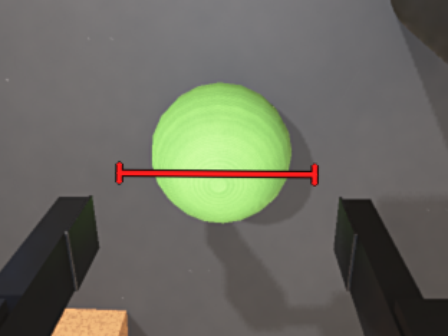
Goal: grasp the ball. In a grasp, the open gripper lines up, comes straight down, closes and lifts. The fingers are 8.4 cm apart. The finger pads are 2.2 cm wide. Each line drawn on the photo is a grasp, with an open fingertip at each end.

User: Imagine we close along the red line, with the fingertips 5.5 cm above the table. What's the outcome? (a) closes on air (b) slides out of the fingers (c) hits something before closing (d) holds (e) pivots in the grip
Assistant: b
